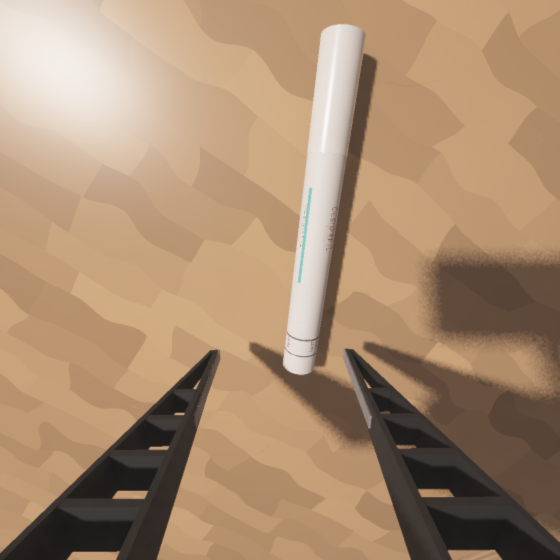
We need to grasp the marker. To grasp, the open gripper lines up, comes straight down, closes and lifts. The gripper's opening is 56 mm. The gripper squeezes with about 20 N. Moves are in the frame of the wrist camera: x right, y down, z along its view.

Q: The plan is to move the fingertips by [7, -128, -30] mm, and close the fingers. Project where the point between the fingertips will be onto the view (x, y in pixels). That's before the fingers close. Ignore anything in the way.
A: [300, 11]

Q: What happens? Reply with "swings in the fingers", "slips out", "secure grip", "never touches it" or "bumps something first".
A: never touches it
